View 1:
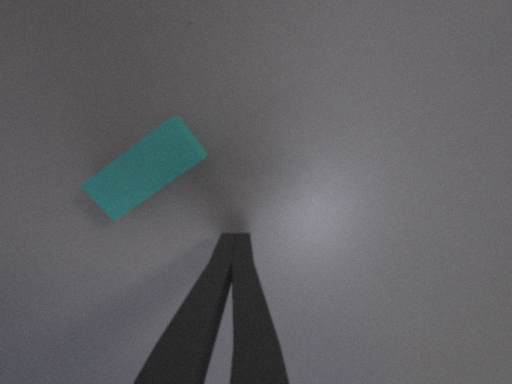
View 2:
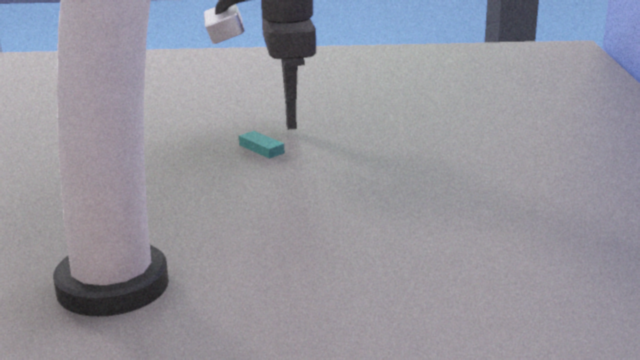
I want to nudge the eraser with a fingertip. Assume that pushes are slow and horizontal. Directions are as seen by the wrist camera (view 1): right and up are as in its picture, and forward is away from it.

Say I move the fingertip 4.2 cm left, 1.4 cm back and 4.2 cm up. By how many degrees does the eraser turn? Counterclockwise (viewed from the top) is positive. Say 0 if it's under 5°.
29
